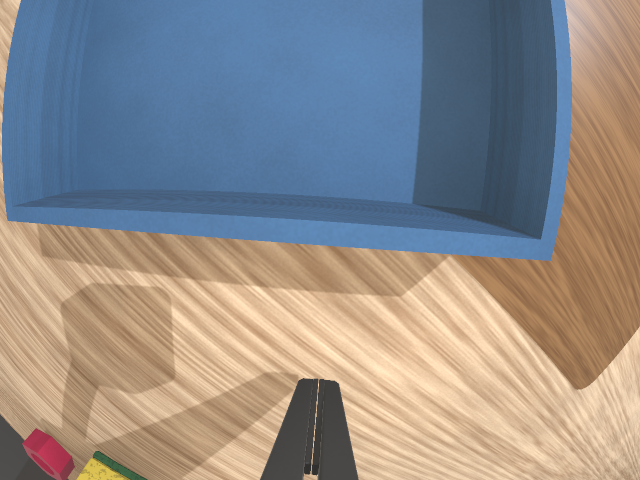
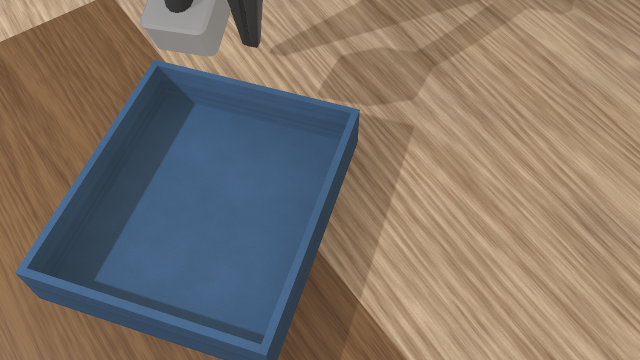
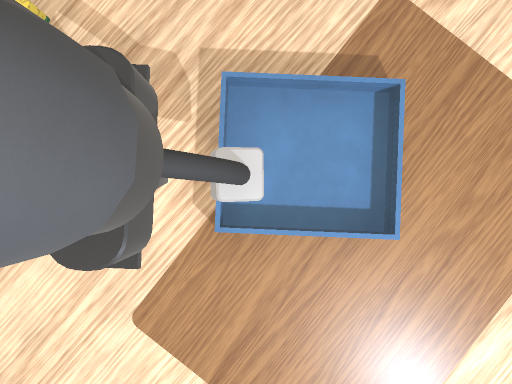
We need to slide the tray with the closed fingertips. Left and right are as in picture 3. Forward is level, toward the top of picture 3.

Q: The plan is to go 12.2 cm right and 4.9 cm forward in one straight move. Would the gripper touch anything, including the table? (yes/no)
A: yes
